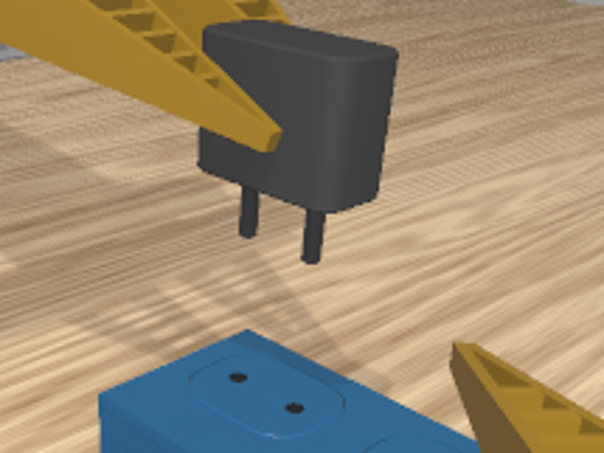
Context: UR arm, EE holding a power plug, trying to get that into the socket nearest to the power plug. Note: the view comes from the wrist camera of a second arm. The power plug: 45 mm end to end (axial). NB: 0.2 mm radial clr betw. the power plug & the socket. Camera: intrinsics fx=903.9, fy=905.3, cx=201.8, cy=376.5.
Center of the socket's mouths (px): (265, 392)
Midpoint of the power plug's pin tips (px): (278, 248)
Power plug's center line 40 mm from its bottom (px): (295, 64)
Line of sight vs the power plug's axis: 68°
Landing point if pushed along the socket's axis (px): (265, 392)
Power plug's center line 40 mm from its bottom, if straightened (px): (294, 64)

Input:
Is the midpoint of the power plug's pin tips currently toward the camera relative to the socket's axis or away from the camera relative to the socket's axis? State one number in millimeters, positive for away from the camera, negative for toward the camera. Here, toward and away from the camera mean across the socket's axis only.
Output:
0
